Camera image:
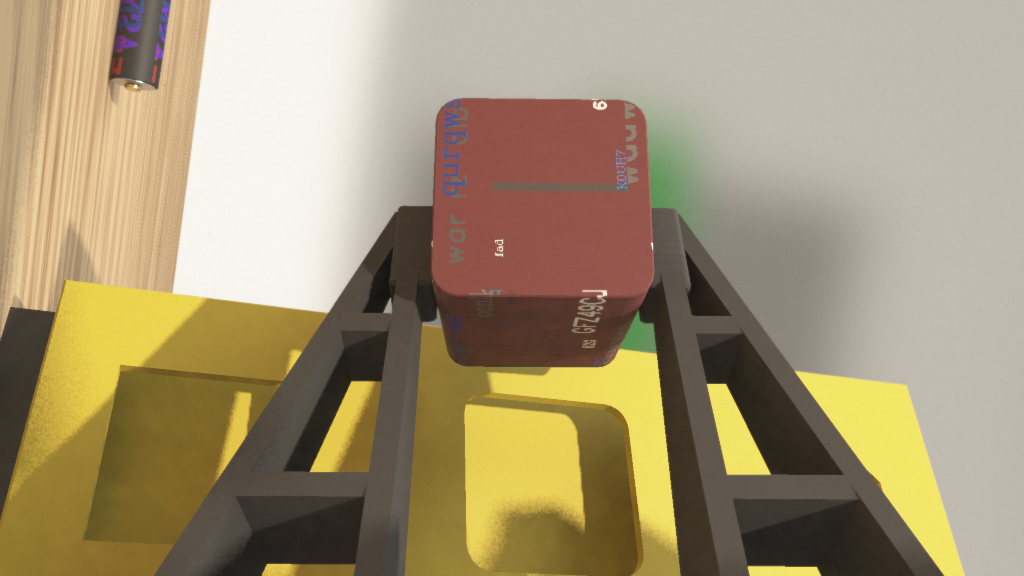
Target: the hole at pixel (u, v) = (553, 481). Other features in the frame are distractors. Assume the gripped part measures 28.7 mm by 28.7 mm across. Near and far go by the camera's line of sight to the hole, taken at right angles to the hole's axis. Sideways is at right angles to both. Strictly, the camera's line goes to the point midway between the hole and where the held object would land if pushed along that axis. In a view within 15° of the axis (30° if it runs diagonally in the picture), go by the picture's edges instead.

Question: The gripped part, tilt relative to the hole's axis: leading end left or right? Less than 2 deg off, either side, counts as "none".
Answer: right
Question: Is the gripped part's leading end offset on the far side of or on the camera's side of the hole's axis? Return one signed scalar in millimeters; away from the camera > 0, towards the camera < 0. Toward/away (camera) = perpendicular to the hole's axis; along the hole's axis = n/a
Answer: 21.2
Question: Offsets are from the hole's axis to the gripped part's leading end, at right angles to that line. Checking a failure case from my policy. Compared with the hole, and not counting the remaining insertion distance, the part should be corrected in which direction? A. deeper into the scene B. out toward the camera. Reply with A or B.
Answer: B
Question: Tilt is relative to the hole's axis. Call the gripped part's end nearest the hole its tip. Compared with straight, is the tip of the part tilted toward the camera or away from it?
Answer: The tip is tilted 21.5° away from the camera.
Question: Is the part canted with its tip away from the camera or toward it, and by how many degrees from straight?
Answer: Tip away from the camera, 21.5°
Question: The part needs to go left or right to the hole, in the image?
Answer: Right
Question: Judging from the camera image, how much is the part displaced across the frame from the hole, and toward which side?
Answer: 23.3 mm toward the left
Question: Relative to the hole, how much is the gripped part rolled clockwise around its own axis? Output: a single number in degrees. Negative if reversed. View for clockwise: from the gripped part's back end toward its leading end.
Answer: 0.5
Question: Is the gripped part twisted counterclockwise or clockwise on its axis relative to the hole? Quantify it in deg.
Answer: 0.5 deg clockwise
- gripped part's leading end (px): [532, 285]
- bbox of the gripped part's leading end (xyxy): [446, 208, 618, 368]
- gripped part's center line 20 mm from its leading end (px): [536, 242]
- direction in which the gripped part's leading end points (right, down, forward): [-0.01, 0.33, 0.95]
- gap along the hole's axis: 9.6 mm
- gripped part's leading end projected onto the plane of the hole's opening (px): [514, 313]
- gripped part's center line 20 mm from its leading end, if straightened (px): [576, 218]
